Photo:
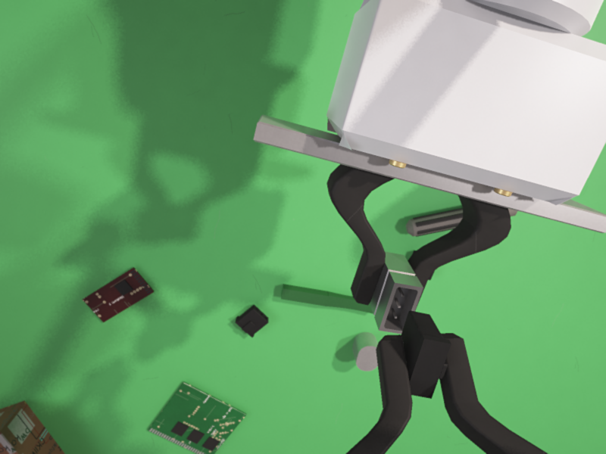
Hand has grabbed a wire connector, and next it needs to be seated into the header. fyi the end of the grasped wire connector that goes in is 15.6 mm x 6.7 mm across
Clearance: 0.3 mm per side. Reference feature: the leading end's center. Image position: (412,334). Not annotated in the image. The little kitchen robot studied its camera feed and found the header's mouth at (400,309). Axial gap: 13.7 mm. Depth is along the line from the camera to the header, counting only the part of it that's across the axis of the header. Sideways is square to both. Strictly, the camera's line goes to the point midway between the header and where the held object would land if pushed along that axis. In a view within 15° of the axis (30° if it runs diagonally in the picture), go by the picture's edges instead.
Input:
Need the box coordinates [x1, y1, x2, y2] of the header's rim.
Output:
[383, 286, 418, 331]
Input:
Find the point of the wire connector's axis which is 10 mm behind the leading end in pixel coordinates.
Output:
(421,354)
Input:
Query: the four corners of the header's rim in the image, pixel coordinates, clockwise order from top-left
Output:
(397,286), (418,290), (403,331), (383,328)
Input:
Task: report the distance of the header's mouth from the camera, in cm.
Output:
14.4 cm
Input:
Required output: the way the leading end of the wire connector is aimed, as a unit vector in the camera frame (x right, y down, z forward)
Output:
[0.01, -0.29, 0.96]
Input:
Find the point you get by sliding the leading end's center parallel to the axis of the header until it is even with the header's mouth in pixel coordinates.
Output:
(400,309)
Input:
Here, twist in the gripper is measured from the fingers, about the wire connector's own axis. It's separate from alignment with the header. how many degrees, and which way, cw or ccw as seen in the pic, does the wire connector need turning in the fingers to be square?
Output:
14° ccw
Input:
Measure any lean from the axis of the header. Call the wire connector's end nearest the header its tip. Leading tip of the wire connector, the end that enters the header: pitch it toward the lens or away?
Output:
Toward the lens
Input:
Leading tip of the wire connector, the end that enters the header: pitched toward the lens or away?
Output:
Away
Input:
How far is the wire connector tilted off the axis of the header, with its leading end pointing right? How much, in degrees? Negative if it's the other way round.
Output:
0
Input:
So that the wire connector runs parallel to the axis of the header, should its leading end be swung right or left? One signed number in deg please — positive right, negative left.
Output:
0
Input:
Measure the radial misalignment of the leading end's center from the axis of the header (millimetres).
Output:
0.1
